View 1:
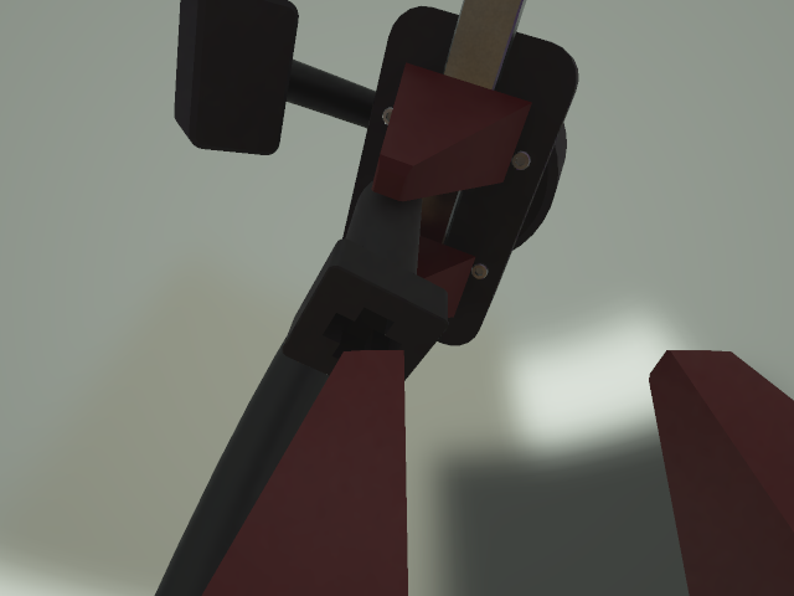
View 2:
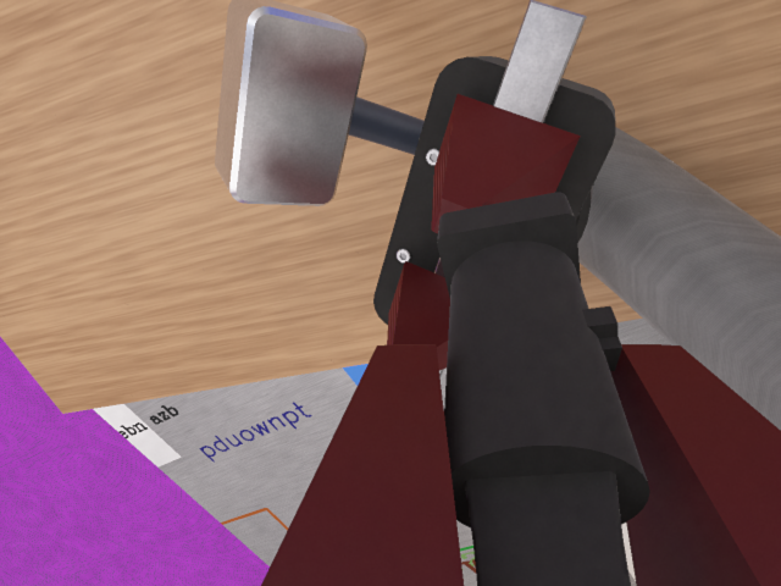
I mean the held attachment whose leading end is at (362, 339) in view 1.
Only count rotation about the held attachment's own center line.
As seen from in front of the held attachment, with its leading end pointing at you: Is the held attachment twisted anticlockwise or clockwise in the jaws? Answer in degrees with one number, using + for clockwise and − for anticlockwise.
+14.9
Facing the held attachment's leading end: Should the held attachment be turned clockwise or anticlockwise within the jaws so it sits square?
anticlockwise
